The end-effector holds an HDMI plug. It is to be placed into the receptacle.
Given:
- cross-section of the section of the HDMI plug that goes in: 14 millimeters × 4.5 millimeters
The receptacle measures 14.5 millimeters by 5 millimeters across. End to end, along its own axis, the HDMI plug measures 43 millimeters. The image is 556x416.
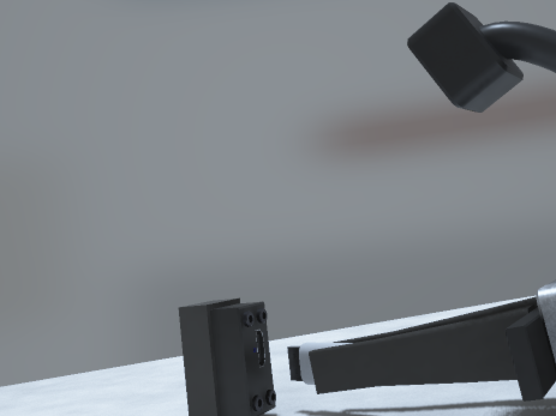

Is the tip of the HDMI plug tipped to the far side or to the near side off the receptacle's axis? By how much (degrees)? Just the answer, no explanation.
Far side, 19 deg
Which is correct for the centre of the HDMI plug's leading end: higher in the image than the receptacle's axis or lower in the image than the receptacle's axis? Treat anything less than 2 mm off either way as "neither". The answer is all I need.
Lower
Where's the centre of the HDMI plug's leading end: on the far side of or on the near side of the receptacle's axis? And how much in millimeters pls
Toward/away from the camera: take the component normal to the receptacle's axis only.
Far side, 13.0 mm
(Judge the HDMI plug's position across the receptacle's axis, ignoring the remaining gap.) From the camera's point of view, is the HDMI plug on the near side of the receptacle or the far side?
The far side.
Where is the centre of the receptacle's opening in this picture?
[260, 347]
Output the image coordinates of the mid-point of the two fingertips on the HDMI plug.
[326, 367]
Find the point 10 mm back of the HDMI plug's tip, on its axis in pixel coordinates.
[308, 363]
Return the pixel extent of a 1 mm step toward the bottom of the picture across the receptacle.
2.5
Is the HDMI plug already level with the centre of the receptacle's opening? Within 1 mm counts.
No
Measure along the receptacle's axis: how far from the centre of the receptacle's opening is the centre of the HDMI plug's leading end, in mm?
7.7 mm
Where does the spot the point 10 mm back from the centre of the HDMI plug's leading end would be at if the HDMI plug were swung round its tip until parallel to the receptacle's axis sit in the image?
[313, 361]
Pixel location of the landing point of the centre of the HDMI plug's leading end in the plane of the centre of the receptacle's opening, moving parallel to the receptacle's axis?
[276, 363]
